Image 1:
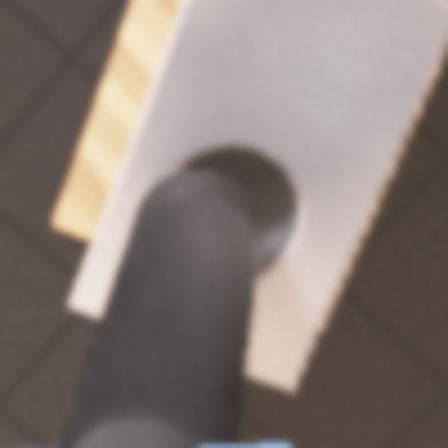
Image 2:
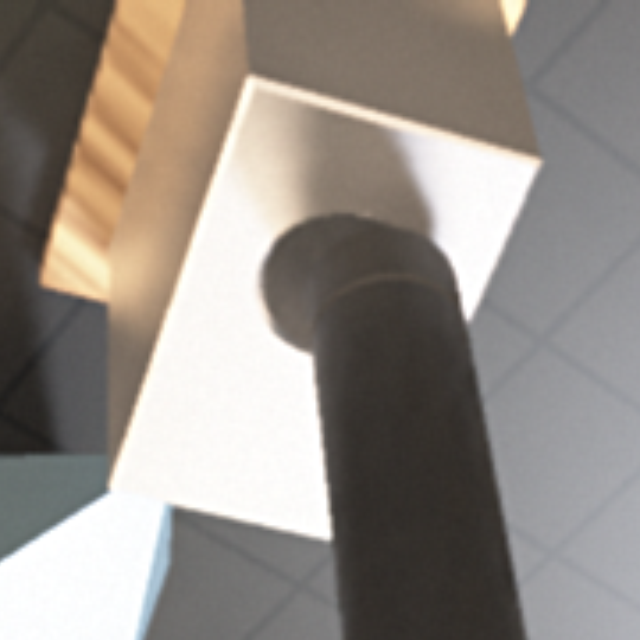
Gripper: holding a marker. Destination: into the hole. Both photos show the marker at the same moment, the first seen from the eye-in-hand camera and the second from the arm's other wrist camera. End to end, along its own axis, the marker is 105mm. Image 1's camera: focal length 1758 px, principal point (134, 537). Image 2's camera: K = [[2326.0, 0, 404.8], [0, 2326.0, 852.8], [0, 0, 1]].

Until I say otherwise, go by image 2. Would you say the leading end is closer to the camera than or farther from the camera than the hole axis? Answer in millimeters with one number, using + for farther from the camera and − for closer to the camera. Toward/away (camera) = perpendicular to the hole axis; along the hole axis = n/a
-1.0
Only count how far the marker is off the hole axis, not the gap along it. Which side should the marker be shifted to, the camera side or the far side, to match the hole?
The far side, 1.0 mm.
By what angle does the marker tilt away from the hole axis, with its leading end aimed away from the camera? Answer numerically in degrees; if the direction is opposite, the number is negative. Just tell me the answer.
0.0
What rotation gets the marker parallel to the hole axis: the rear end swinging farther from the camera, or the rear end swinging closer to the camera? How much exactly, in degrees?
0.0 deg
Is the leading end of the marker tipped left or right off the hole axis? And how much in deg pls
0.0 deg
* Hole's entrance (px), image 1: (232, 214)
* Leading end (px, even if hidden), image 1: (197, 231)
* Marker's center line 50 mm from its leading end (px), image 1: (163, 382)
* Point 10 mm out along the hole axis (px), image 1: (228, 238)
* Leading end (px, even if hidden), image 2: (381, 290)
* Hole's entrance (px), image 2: (339, 287)
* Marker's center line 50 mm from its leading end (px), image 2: (427, 600)
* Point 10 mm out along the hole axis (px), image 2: (346, 341)
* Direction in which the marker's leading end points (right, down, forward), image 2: [-0.09, -0.73, 0.68]
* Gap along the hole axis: 3.2 mm
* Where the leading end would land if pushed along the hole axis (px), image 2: (379, 273)
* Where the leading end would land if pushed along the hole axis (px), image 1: (199, 223)
